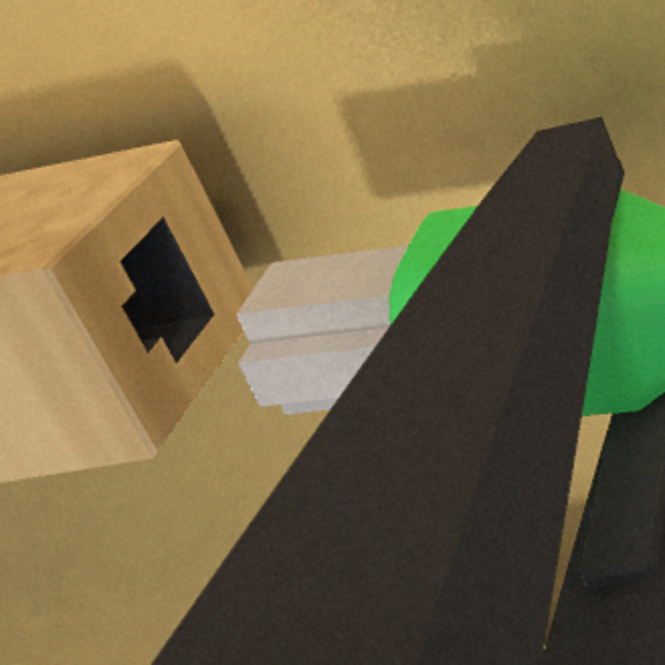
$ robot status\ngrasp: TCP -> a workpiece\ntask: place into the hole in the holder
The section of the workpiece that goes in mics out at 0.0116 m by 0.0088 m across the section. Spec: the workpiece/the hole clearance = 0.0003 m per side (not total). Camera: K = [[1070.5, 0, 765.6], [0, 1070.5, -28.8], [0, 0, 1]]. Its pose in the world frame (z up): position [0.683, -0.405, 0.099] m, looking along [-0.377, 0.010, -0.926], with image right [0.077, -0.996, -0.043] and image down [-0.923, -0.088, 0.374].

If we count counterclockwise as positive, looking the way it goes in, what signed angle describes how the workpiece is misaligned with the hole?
2°
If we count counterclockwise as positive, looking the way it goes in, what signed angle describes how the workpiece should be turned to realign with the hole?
-2°
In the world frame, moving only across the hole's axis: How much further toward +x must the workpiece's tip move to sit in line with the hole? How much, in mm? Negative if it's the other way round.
2
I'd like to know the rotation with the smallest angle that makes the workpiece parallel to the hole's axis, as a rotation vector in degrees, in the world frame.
[0, 0, 3]
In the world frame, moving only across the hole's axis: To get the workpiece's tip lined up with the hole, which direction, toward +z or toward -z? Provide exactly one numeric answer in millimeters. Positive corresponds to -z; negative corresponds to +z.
7
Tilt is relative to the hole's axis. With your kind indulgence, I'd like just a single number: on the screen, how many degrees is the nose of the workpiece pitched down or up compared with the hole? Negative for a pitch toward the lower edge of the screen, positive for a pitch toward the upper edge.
+3°
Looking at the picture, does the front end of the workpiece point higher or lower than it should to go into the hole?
higher
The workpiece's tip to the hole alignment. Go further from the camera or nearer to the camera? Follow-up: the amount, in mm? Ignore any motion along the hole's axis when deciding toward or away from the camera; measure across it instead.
5 mm further
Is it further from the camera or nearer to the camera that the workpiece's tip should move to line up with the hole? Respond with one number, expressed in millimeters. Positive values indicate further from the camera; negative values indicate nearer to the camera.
5
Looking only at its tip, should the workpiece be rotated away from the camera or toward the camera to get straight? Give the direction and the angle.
Away from the camera, 2°
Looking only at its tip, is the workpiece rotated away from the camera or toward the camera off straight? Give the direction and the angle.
Toward the camera, 2°
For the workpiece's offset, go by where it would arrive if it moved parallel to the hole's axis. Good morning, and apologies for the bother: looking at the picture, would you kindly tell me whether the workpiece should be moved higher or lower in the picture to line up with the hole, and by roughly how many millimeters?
Higher, by 6 mm
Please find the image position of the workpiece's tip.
(276, 338)
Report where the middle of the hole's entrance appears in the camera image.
(169, 289)
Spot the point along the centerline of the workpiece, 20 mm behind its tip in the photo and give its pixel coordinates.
(489, 313)
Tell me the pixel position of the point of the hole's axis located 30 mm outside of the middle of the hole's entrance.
(459, 236)
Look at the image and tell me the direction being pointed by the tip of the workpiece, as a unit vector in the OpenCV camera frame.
[-0.98, 0.15, 0.11]
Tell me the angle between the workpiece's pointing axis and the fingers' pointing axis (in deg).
90
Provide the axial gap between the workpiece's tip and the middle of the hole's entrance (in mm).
14
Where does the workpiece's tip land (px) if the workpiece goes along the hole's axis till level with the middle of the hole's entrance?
(136, 362)
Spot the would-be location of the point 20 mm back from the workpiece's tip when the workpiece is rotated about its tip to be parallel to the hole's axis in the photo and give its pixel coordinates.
(485, 302)
